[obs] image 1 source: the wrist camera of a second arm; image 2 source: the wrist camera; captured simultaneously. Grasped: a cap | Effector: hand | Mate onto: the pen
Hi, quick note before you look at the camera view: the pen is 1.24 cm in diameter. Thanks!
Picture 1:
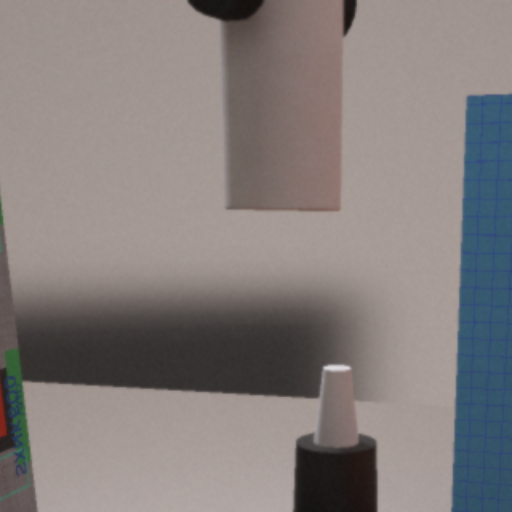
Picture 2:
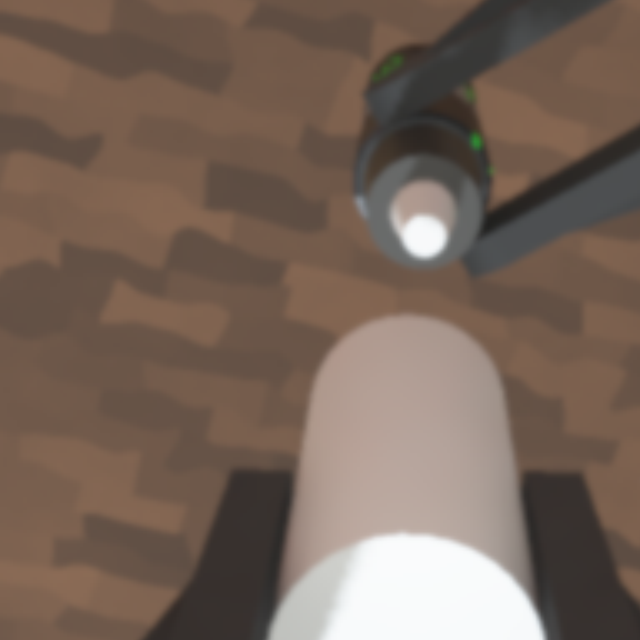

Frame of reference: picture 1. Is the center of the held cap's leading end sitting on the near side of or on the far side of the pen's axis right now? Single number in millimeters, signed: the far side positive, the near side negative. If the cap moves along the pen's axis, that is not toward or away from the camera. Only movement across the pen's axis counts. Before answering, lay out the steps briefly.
Picture 1: leading end at x=283, y=210, pen at x=337, y=367
Picture 2: leading end at x=407, y=406, pen at x=424, y=236
Let g be the gap along the axis, d the offset away from picture 1's camera, and s the offset to the right in picture 1
s ≈ -7.3 mm
In picture 1 it looks 21.0 mm out along the axis: 0.98 g + 0.18 d + 0.01 s = 21.0
In picture 2 it looks -1.8 mm across the axis (right is positive): -0.86 d - 0.51 s = -1.8
Solving: g = 20.3 mm, d = 6.4 mm
Final answer: +6.4

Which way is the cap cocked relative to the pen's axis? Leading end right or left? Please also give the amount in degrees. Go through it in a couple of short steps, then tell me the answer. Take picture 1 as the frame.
Leading end at x=283, y=210
20 mm back along its center line: x=281, y=46
If it were straight, that would be at x=281, y=46
The difference has a component of 0.0 px right
At about 7.86 px/mm, that's 0.0 / 7.86 = 0.0 mm
Its rear end leans asin(0.0 / 20) = 0° that way
Final answer: 0°
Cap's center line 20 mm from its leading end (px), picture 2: x=407, y=497
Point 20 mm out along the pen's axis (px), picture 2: x=426, y=291
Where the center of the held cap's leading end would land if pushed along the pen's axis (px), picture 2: x=408, y=337
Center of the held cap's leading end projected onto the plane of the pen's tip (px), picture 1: x=284, y=359
